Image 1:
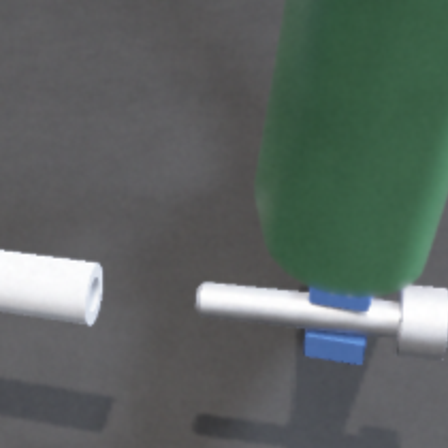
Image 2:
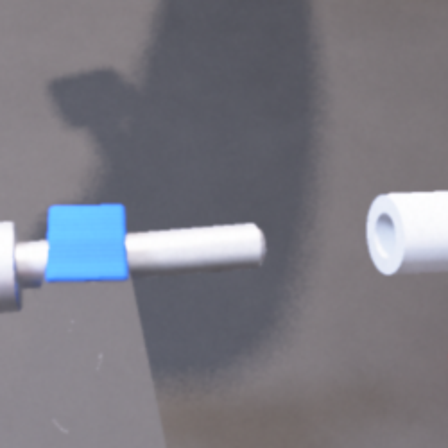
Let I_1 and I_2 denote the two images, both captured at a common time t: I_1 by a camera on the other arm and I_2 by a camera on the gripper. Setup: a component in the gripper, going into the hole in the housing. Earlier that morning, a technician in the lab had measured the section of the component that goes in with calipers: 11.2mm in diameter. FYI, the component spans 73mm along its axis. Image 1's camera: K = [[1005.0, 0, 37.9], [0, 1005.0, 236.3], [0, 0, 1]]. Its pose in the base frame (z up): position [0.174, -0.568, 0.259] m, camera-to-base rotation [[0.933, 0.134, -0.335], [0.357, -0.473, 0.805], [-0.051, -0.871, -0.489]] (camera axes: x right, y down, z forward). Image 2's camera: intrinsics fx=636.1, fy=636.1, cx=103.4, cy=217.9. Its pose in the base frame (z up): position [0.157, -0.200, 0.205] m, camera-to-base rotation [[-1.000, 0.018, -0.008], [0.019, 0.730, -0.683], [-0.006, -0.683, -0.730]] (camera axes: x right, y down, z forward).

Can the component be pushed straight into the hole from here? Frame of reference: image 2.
No. Tilt the component's back end 2.4 degrees up in the image and 2.2 degrees away from the camera, pivoting on its tip. Move the component 1.5 mm up in the image and 3.3 mm away from the camera. Then guide it straight in.
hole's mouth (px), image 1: [94, 294]
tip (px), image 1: [197, 299]
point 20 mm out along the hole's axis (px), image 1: [154, 303]
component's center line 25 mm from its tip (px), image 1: [278, 307]
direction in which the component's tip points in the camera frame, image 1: [-0.96, -0.09, 0.26]
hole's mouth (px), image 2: [384, 234]
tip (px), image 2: [260, 245]
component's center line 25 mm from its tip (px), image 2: [161, 254]
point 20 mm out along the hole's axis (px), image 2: [307, 237]
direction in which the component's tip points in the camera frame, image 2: [0.99, -0.08, 0.07]
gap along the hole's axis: 33.2 mm
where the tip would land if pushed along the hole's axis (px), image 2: [391, 240]
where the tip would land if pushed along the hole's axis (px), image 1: [96, 285]
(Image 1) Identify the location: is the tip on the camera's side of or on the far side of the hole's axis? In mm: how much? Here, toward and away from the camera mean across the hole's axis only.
1.9 mm to the far side
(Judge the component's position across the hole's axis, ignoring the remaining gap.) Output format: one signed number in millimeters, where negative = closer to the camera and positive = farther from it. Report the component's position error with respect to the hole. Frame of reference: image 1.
1.9
